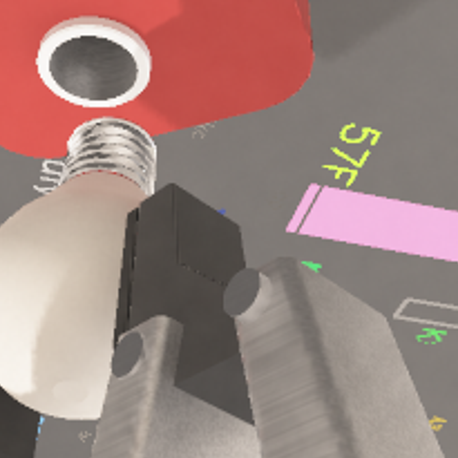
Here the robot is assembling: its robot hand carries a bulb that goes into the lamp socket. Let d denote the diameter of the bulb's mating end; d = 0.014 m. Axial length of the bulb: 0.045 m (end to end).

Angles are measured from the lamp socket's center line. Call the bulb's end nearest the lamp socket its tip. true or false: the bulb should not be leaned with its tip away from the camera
true
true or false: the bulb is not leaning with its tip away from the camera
false
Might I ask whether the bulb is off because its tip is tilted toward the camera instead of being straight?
No
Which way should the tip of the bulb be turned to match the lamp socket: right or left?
Left
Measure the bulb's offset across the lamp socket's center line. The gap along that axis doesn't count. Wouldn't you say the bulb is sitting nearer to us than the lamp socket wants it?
No
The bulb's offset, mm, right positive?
5 mm
